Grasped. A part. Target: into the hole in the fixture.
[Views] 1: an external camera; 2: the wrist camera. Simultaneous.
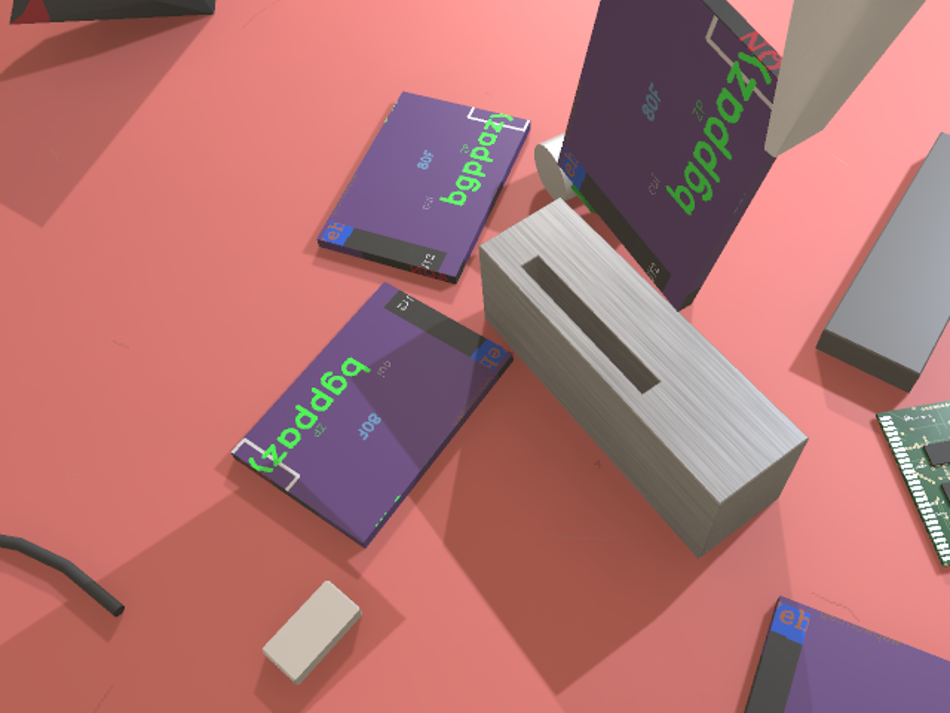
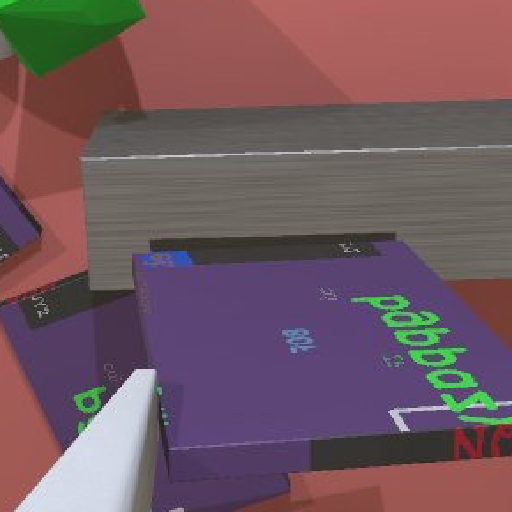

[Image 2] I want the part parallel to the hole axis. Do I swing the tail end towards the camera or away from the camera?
away
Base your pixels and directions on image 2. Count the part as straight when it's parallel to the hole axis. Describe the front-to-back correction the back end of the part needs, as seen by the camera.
Leaning away from the camera
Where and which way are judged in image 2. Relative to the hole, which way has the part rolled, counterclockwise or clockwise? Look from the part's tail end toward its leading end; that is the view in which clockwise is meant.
clockwise
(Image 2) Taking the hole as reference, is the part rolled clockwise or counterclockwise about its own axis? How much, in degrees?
2.2 deg clockwise
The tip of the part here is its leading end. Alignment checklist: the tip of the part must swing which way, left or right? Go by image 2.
right
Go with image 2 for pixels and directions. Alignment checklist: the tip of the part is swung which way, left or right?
left
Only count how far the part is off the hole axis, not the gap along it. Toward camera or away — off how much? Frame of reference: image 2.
12.1 mm toward the camera.
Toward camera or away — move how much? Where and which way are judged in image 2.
12.1 mm away from the camera.
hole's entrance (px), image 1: (587, 321)
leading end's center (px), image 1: (621, 232)
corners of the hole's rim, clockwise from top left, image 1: (521, 266), (538, 255), (660, 381), (642, 393)
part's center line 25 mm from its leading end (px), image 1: (643, 179)
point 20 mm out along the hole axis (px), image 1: (590, 283)
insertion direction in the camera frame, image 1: [0.06, 0.53, 0.85]
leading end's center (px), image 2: (269, 257)
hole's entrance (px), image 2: (273, 249)
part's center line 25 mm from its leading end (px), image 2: (292, 298)
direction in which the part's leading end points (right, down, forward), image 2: [-0.15, -0.16, 0.98]
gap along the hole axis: 33.7 mm
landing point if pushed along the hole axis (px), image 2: (266, 203)
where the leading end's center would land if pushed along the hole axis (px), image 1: (614, 299)
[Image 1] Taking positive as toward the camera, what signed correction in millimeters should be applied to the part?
+9.2 mm
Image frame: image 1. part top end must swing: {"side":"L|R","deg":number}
{"side":"L","deg":9.3}
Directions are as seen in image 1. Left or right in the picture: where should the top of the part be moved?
Left
